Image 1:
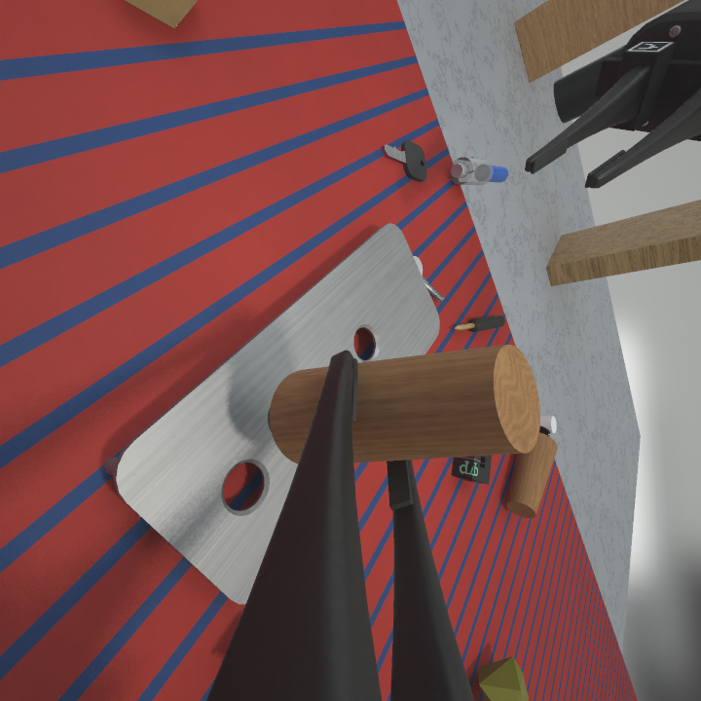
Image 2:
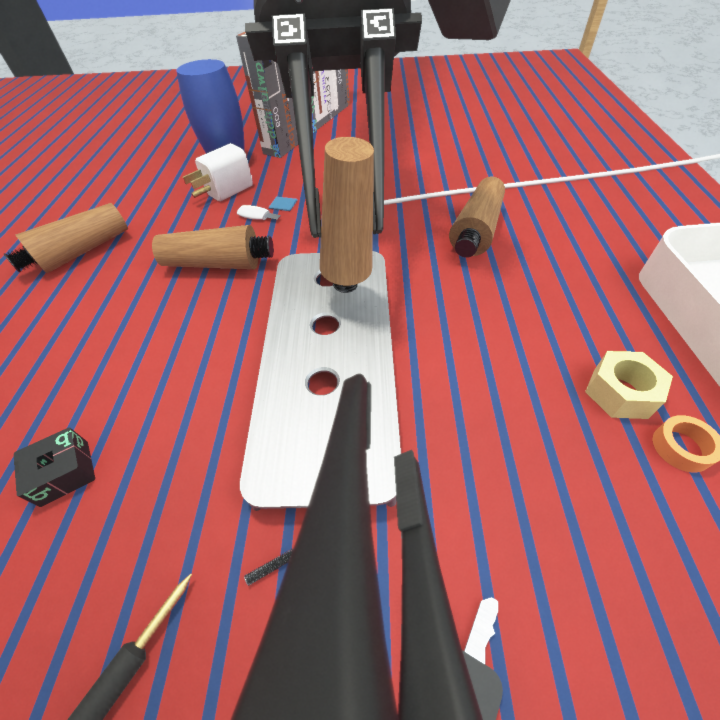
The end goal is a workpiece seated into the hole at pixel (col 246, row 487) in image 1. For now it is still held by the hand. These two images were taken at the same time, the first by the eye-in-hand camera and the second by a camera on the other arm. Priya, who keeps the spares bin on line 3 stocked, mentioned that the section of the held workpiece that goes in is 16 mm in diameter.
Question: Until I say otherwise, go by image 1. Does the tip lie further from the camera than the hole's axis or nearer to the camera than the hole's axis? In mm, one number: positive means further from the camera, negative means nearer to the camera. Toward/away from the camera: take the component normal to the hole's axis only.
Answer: 1
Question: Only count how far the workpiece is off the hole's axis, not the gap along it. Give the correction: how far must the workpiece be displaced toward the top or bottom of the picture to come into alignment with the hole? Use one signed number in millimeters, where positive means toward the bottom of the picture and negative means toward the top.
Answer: +25 mm
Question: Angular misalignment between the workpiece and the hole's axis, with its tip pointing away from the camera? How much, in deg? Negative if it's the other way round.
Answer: 3
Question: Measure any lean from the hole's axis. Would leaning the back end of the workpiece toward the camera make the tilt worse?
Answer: Yes
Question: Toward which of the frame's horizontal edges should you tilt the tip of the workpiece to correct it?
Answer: Toward the top edge
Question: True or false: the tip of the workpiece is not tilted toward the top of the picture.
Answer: True
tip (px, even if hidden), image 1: (285, 418)
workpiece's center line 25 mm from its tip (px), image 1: (331, 414)
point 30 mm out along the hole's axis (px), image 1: (299, 504)
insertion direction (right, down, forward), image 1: [-0.72, 0.07, 0.69]
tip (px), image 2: (345, 284)
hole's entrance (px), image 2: (327, 277)
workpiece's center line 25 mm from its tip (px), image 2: (346, 252)
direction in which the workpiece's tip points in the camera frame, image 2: [-0.05, 0.57, 0.82]
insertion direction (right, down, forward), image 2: [0.04, 0.61, 0.79]
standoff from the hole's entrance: 11 mm
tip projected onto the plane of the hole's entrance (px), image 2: (346, 298)
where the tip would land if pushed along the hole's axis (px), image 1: (267, 417)
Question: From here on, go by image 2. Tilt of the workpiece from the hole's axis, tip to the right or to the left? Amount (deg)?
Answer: 5° left
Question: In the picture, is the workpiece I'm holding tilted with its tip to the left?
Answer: Yes
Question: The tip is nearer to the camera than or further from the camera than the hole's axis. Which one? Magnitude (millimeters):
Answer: 23 mm nearer
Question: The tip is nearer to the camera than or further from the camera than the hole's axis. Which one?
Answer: nearer
